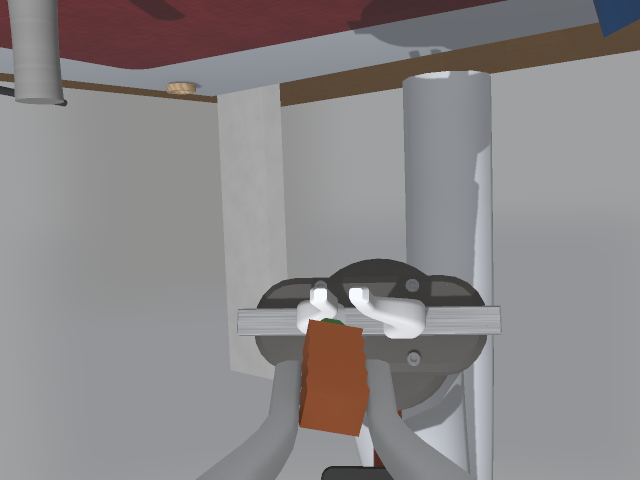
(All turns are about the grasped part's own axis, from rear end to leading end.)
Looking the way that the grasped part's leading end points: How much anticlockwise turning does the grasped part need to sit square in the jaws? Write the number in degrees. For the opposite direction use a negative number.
12
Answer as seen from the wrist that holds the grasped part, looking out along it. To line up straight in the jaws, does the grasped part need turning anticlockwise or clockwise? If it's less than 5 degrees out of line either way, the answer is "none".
Anticlockwise
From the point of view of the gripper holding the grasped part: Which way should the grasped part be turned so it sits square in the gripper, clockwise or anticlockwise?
Anticlockwise
